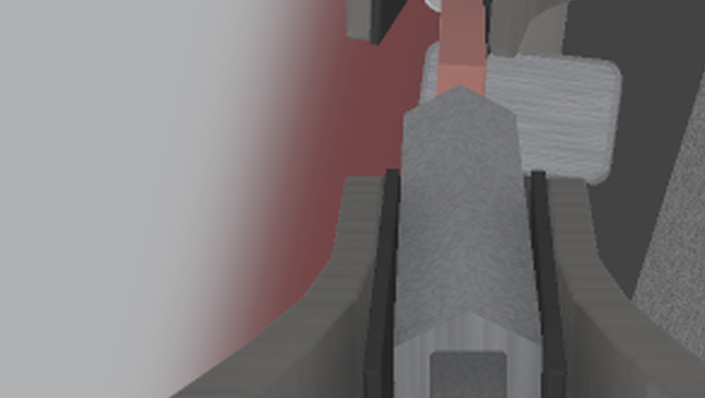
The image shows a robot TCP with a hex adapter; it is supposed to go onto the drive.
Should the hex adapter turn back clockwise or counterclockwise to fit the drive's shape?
clockwise
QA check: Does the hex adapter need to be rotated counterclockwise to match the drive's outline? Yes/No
No
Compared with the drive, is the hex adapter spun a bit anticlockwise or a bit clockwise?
anticlockwise
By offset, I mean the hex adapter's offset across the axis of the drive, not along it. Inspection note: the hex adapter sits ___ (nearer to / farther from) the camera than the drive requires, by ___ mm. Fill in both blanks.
Nearer to, 2.2 mm
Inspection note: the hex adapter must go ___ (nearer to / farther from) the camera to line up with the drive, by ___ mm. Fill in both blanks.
Farther from, 2.2 mm
